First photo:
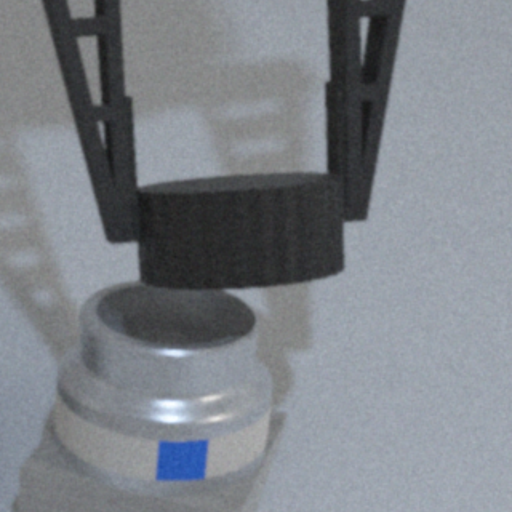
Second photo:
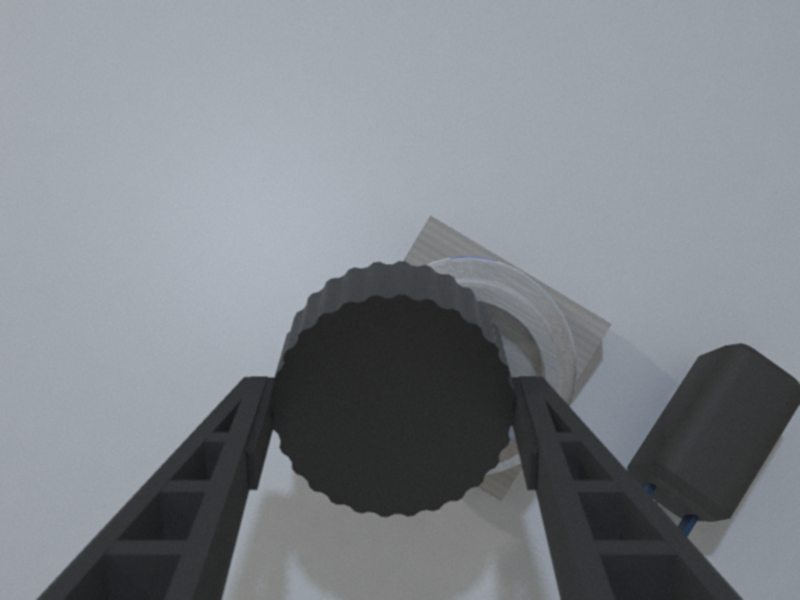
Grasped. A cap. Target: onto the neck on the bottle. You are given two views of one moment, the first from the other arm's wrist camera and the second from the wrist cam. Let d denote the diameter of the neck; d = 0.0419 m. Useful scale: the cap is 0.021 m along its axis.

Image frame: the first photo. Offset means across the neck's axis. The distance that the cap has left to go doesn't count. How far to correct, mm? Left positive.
15.5 mm
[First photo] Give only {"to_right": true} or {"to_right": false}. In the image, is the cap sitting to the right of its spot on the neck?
{"to_right": true}
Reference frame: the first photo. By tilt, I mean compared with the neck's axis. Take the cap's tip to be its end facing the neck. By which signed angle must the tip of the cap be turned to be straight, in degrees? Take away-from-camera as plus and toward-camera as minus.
+14°
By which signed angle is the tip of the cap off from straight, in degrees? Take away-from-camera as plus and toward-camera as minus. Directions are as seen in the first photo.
-14°
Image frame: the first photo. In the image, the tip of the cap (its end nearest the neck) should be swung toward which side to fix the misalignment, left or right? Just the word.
left
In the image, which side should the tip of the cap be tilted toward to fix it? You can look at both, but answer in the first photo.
Left
